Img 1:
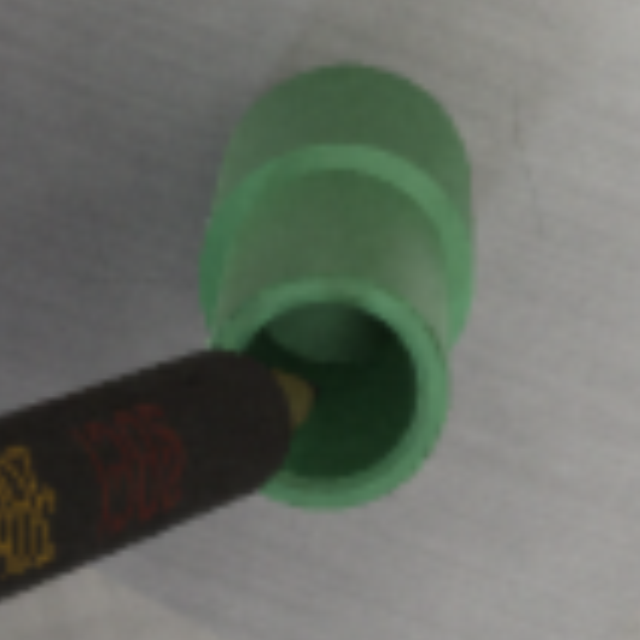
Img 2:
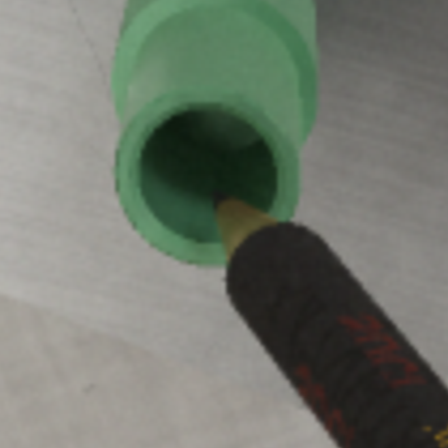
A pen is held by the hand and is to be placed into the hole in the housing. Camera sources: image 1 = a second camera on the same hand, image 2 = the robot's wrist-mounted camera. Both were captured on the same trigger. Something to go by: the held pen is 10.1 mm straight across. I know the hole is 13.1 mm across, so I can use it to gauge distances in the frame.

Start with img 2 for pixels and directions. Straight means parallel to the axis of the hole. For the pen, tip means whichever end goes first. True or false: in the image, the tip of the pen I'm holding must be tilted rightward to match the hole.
True
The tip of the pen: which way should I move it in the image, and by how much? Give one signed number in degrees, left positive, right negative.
-18°
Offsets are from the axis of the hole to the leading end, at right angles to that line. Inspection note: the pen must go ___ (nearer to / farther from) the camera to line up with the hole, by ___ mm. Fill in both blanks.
Nearer to, 1 mm
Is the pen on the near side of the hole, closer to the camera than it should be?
No
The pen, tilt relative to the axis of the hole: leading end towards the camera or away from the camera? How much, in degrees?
4° towards
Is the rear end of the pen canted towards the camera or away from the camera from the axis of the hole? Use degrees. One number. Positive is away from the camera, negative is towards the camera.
4
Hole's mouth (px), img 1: (324, 393)
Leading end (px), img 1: (314, 389)
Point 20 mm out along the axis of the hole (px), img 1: (316, 472)
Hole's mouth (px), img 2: (207, 178)
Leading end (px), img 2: (216, 194)
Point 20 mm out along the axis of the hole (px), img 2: (202, 240)
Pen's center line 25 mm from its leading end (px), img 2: (298, 298)
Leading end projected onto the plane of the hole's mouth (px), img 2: (216, 188)
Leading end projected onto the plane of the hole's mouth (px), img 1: (314, 380)
